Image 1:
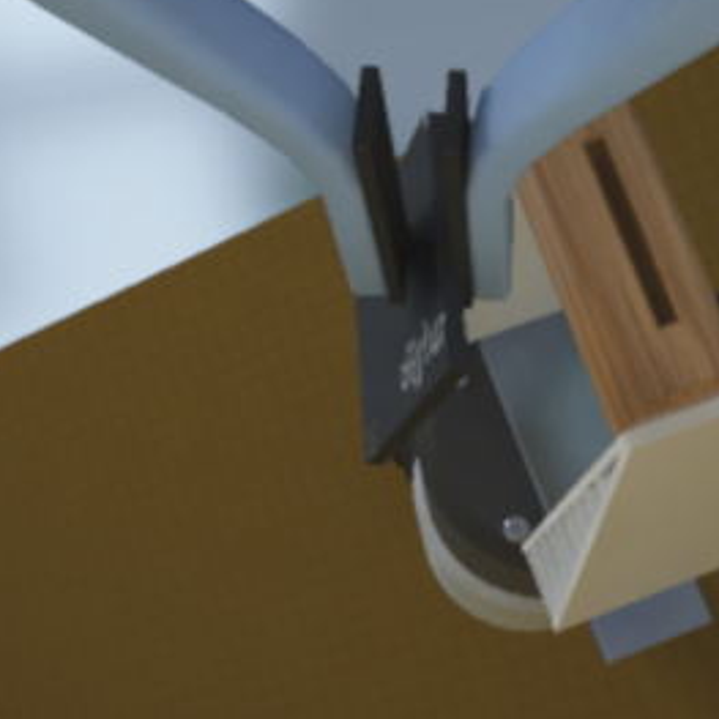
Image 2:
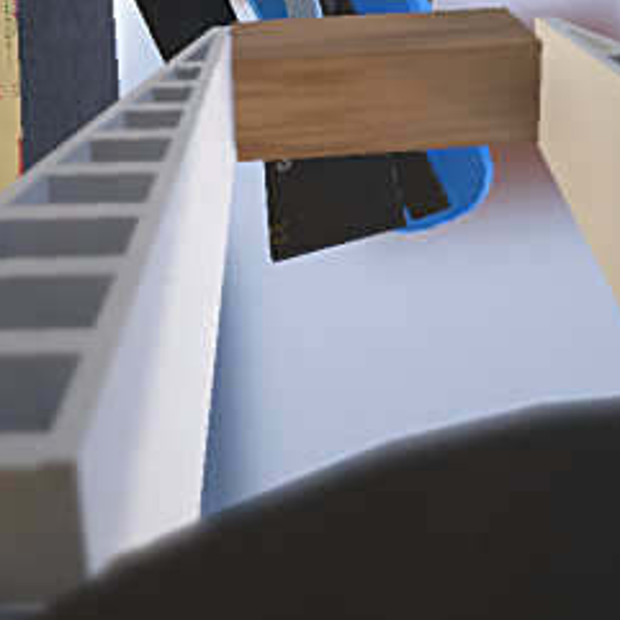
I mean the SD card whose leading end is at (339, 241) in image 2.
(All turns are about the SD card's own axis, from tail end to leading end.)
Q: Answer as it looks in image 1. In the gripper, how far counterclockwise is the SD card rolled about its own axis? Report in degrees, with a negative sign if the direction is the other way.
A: 9
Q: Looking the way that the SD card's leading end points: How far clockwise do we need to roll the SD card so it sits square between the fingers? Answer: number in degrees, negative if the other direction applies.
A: 9
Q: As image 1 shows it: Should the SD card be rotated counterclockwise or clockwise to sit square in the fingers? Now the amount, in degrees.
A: 9 deg clockwise
